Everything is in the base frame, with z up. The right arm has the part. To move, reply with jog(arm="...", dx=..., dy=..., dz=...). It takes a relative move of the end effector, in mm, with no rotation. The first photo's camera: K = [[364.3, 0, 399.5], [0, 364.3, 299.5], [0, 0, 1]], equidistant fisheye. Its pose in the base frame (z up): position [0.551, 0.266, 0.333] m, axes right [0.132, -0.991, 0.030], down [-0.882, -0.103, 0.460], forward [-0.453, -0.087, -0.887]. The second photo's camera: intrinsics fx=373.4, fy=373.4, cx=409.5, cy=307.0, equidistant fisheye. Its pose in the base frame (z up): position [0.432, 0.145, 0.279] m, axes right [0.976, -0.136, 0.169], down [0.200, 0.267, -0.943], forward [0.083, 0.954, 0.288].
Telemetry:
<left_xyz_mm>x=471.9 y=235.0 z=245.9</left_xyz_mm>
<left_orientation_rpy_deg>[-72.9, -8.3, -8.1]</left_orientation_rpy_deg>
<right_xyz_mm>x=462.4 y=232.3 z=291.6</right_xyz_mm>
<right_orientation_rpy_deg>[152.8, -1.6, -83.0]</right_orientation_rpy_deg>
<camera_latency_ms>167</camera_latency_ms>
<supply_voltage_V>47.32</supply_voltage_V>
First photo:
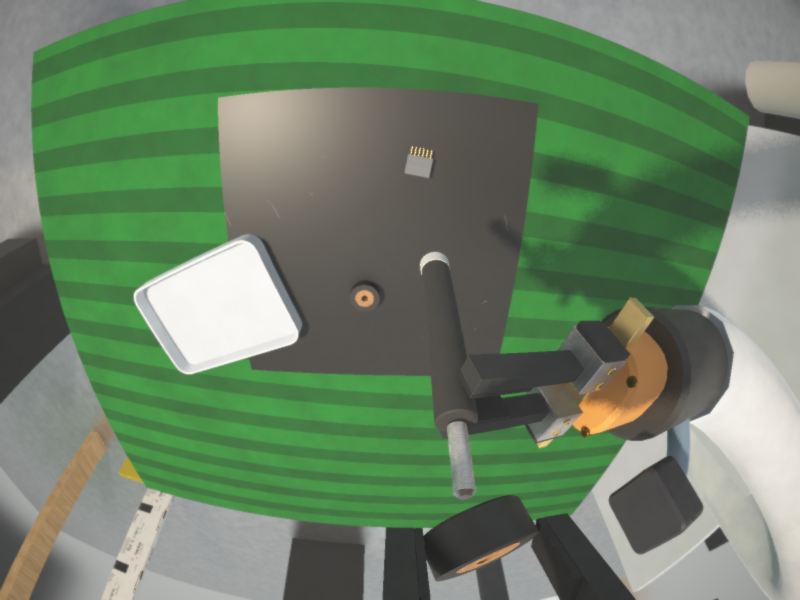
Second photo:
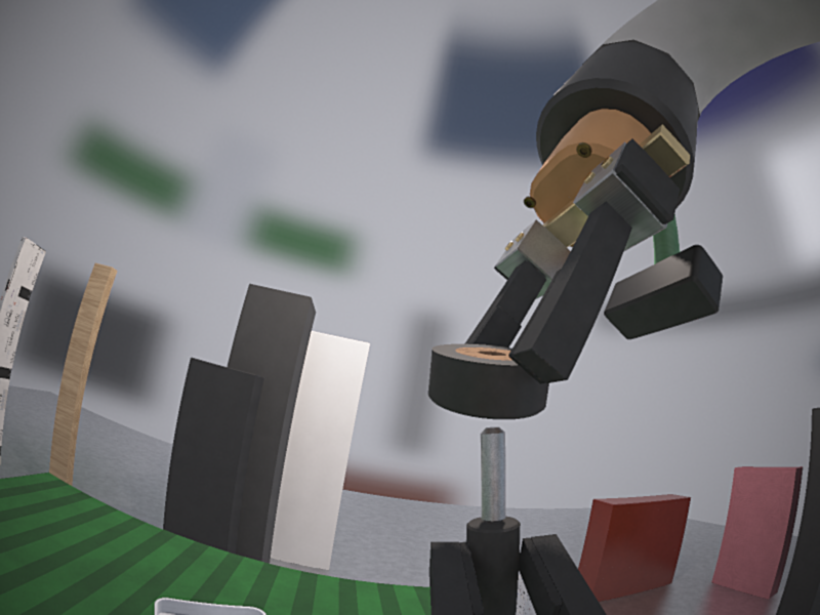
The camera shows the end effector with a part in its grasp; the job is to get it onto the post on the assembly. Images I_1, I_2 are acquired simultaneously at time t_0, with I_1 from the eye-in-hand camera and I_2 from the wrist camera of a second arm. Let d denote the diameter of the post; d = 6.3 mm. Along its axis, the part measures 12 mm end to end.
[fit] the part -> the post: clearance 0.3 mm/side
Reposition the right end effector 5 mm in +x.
jog(arm="right", dx=5.0, dy=0.0, dz=0.0)
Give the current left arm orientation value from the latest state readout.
[-72.9, -8.3, -8.1]
